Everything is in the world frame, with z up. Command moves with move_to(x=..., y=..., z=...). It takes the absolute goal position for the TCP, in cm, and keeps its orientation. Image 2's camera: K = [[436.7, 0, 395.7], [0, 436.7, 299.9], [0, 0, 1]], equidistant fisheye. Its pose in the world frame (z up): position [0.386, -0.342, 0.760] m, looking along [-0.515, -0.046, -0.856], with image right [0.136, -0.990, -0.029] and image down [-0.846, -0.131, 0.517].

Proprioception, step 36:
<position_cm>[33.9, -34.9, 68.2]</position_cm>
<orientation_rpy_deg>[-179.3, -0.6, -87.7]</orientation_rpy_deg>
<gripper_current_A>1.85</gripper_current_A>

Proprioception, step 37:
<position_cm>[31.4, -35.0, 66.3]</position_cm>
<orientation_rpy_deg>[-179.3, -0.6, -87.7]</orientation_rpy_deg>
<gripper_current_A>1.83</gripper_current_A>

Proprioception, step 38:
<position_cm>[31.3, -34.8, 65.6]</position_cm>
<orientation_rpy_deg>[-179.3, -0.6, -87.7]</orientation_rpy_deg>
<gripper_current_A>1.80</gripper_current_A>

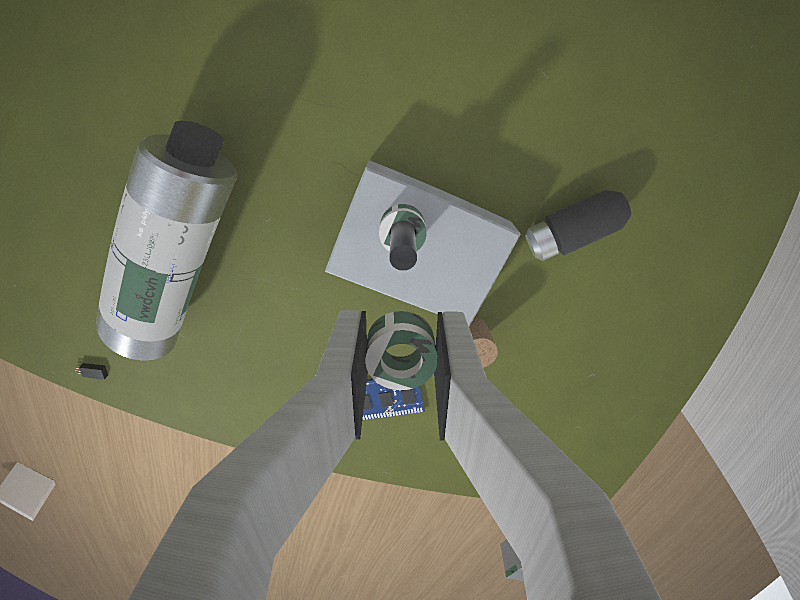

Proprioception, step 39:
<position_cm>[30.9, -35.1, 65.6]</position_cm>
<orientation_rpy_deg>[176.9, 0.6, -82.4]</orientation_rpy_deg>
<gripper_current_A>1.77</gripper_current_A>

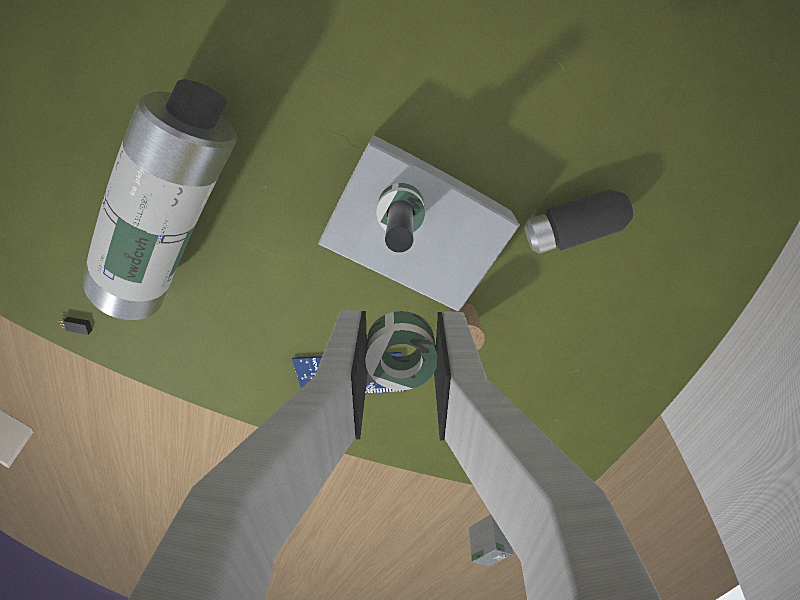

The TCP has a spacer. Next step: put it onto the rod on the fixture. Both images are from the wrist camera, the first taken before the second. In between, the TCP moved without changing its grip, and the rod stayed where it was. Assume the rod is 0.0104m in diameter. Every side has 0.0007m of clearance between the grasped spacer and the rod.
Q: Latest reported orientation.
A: [176.9, 0.6, -82.4]
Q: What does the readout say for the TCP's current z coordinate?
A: 65.6 cm
